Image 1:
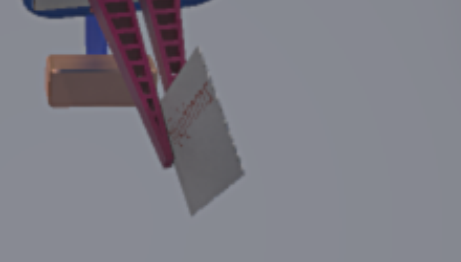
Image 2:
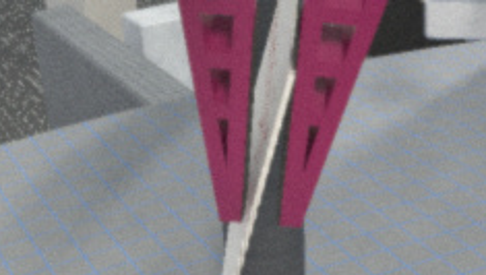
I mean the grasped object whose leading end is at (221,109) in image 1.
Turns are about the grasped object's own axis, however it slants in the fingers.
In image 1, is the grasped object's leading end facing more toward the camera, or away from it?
toward

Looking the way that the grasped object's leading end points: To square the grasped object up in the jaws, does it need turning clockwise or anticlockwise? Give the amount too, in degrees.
anticlockwise, 9°

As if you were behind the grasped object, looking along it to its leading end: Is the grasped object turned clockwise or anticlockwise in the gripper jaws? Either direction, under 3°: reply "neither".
clockwise

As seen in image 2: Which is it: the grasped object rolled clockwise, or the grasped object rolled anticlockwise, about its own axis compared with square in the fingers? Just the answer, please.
clockwise
